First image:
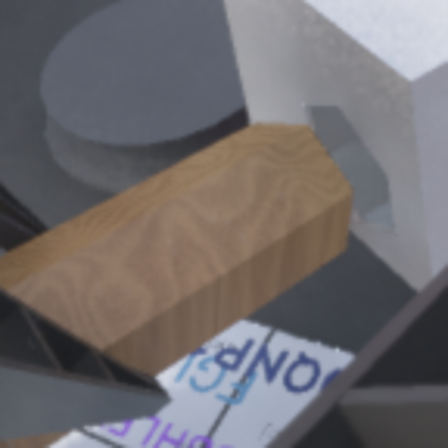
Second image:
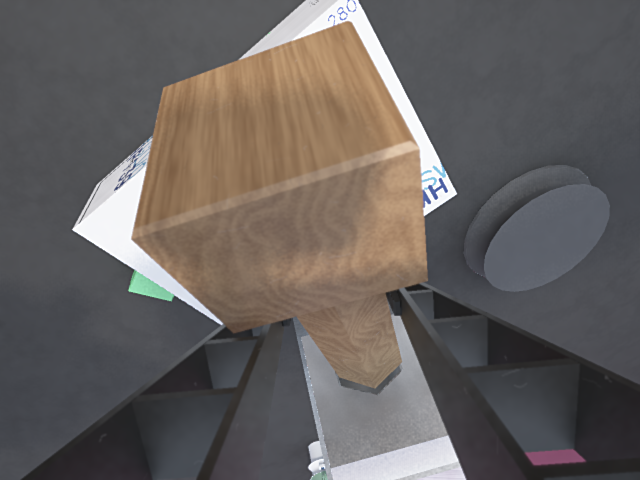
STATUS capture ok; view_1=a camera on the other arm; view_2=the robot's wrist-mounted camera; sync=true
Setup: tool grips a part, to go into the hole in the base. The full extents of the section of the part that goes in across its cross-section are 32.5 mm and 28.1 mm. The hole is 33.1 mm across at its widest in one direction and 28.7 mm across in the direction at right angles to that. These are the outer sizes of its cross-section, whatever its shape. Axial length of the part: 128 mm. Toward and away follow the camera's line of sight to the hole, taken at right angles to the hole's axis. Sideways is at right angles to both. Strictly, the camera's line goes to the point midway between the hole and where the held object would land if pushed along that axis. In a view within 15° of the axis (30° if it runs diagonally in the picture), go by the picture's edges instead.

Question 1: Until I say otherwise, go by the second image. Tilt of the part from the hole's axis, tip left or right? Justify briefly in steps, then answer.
Tip at [366, 352]
50 mm back along its center line: [343, 301]
If it were straight, that would be at [362, 270]
The difference has a component of 19.8 px left
At about 2.83 px/mm, that's 19.8 / 2.83 = 7.0 mm
Its back end leans asin(7.0 / 50) = 8° that way, so its tip points right
Final answer: right
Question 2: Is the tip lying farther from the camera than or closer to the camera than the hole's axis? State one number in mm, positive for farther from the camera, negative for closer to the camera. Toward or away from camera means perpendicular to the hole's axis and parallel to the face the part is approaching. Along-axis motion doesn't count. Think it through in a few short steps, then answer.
The second image: tip at [366, 352], hole at [365, 361]
The first image: tip at [304, 183], hole at [348, 168]
Let g be the gap along the axis, d the offset away from the second image's camera, and s the offset to the right in the second image
s ≈ 0.7 mm
In the second image it looks 3.8 mm out along the axis: 0.56 g + 0.83 d = 3.8
In the first image it looks 9.7 mm out along the axis: 0.94 g + 0.32 d + 0.16 s = 9.7
Solving: g = 11.2 mm, d = -3.0 mm
Final answer: -3.0
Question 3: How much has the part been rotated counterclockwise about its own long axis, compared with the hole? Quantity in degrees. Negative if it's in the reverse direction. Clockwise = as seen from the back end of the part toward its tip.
-6
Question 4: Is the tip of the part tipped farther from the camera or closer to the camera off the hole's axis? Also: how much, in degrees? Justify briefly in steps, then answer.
Tip at [366, 352]
50 mm back along its center line: [343, 301]
If it were straight, that would be at [362, 270]
The difference has a component of 25.6 px closer to the camera
At about 2.0 px/mm, that's 25.6 / 2.0 = 12.8 mm
Its back end leans asin(12.8 / 50) = 15° that way, so its tip points farther from the camera
Final answer: farther, 15 degrees
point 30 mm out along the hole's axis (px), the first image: [232, 236]
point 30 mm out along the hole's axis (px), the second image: [363, 320]
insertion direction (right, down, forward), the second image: [0.12, 0.78, 0.62]
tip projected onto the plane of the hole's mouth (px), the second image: [367, 367]
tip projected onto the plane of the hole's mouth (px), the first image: [347, 158]
